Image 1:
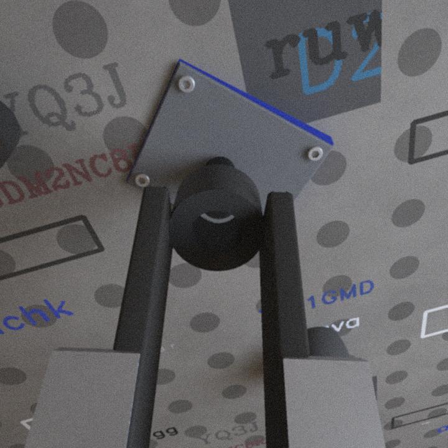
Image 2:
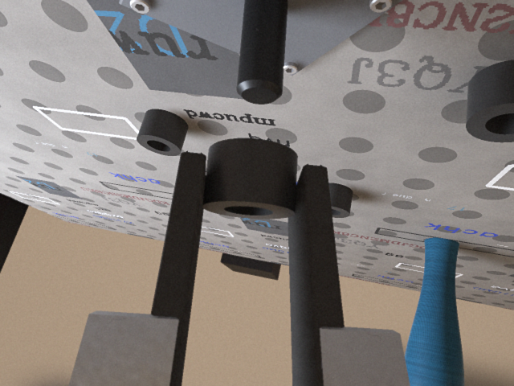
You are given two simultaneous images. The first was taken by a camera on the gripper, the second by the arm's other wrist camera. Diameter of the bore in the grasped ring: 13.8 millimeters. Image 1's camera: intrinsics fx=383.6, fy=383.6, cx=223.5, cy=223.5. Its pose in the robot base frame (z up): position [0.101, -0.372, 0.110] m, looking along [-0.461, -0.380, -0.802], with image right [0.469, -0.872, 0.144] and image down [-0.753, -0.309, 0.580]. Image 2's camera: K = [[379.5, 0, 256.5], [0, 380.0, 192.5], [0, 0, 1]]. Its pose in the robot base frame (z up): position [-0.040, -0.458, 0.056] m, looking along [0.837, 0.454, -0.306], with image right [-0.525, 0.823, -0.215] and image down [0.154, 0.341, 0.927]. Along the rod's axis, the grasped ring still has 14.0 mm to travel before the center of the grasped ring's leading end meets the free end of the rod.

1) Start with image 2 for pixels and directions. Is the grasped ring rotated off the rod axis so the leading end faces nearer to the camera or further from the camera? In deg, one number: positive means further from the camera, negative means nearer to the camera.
0.0
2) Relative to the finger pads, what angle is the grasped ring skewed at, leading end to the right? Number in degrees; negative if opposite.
0.0
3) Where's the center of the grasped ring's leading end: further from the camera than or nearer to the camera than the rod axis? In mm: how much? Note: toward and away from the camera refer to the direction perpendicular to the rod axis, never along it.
8 mm further
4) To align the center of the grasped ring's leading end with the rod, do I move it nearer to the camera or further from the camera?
nearer
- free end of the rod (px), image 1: [218, 205]
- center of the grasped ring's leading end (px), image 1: [217, 203]
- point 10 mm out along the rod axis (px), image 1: [218, 220]
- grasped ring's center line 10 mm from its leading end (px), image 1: [217, 220]
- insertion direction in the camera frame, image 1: [0.01, -0.52, 0.85]
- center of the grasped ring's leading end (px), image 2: [253, 154]
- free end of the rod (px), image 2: [259, 96]
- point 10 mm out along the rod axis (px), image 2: [256, 130]
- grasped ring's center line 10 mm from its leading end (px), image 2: [250, 187]
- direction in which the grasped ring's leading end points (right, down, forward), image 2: [0.07, -0.97, 0.22]
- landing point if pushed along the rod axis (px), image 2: [256, 109]
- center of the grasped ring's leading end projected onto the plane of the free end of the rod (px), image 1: [218, 183]
